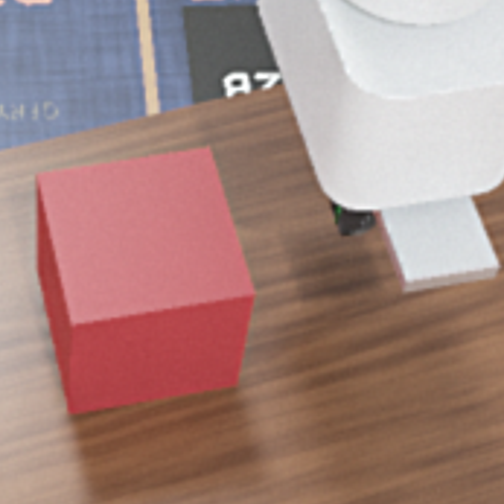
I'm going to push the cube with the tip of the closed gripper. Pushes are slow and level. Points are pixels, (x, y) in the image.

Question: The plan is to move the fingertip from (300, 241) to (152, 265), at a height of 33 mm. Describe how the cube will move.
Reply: It slides along with almost no turn.
